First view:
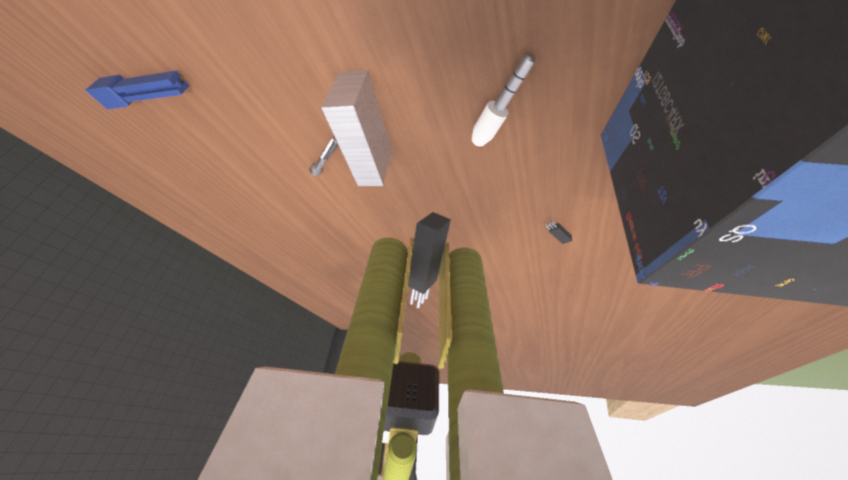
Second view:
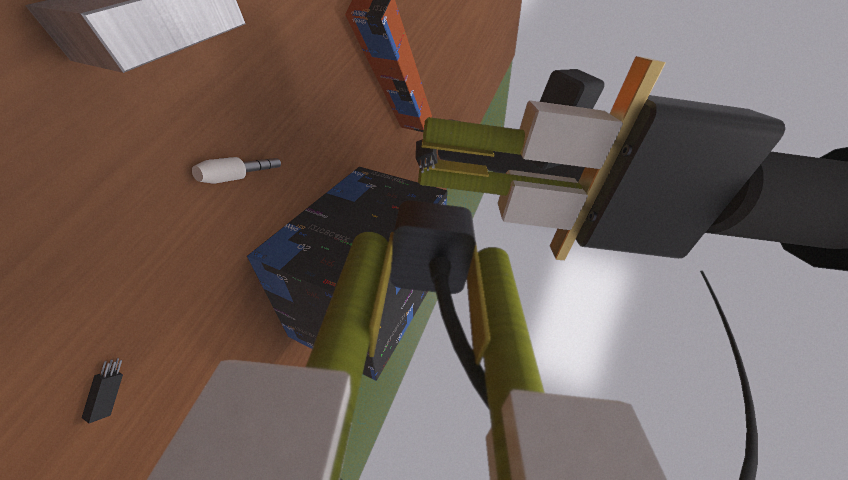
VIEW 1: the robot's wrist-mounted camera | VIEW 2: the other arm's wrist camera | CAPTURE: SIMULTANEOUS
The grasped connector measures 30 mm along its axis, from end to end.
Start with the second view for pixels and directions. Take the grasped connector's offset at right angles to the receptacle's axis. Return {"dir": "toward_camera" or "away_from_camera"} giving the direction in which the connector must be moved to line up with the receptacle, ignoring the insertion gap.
{"dir": "away_from_camera"}

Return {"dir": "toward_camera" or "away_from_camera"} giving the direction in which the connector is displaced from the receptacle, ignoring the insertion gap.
{"dir": "toward_camera"}

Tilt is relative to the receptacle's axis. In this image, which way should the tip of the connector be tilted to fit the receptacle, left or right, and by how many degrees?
Left, 3 degrees

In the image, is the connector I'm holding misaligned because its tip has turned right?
Yes

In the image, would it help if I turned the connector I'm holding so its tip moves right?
No

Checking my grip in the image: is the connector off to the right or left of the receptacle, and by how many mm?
Left, 6.4 mm
